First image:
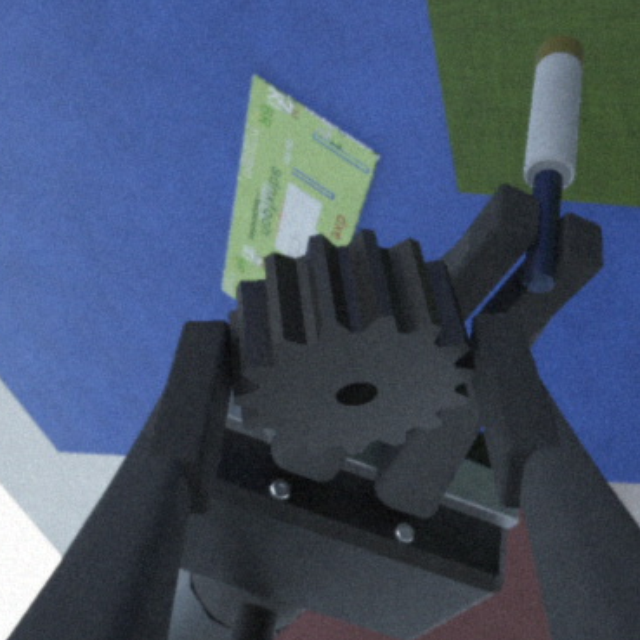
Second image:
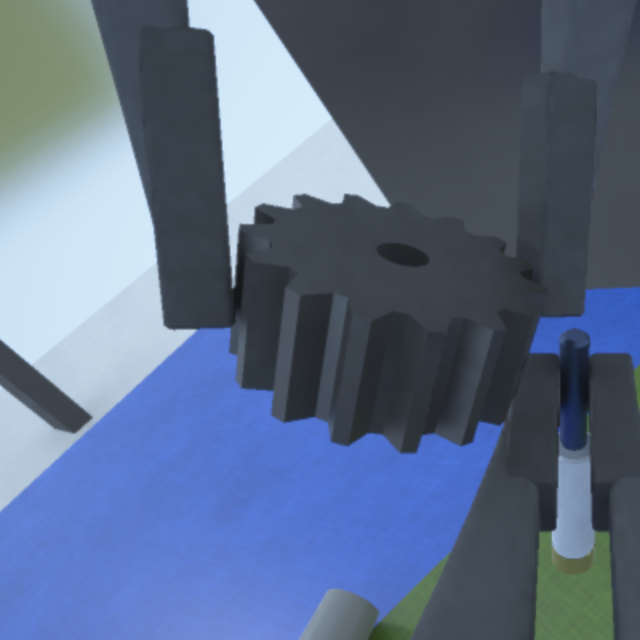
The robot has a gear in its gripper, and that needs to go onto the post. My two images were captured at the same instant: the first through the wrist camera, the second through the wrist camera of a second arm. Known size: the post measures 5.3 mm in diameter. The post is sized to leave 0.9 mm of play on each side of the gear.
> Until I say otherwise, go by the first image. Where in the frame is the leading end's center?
(342, 311)

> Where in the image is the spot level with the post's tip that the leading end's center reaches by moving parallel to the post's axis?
(350, 279)

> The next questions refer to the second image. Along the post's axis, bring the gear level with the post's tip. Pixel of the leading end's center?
(389, 402)

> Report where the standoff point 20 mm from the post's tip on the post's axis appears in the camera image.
(575, 228)

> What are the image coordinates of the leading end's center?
(381, 365)

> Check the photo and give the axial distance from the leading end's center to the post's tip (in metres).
0.007

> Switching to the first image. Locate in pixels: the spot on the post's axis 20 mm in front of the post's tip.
(528, 386)

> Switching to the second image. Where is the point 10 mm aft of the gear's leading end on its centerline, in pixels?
(393, 304)

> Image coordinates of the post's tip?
(574, 334)

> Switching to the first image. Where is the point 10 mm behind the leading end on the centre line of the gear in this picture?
(350, 356)

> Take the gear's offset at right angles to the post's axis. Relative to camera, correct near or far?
Near

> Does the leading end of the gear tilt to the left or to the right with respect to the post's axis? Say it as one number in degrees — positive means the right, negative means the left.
-19

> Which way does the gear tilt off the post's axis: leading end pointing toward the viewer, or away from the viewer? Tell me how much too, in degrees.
4° away

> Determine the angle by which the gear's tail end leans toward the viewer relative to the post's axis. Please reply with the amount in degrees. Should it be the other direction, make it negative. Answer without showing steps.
4

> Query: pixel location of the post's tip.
(538, 287)
